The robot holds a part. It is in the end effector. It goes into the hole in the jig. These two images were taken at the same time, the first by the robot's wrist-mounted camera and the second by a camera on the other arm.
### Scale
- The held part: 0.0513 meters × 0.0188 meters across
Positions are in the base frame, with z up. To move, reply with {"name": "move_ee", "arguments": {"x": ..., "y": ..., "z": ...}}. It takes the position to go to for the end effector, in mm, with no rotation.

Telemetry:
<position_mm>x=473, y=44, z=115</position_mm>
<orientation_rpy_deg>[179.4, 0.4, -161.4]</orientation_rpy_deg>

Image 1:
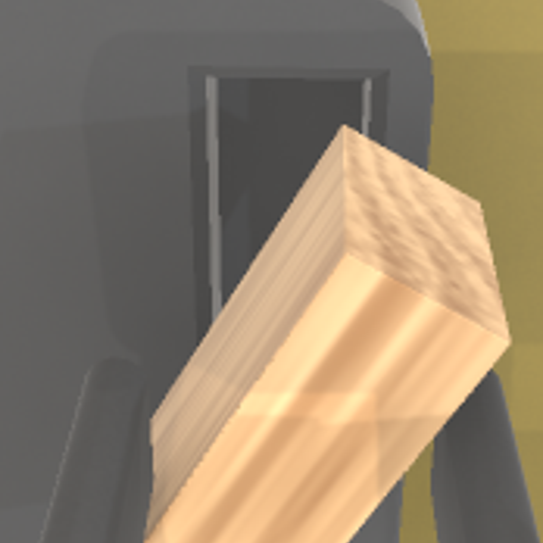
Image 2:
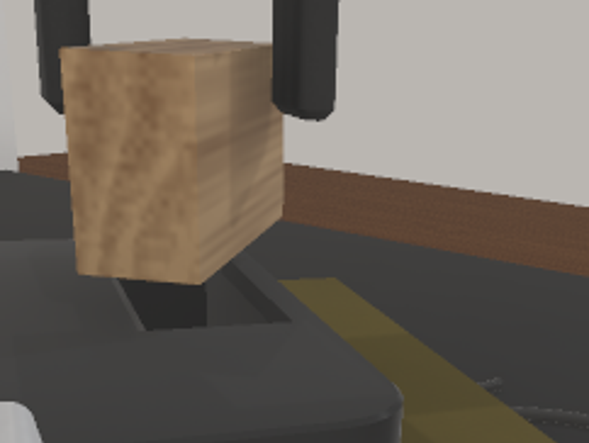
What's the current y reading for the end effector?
44

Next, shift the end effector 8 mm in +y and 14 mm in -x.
{"name": "move_ee", "arguments": {"x": 459, "y": 52, "z": 115}}

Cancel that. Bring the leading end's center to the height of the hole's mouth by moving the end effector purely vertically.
{"name": "move_ee", "arguments": {"x": 473, "y": 44, "z": 108}}
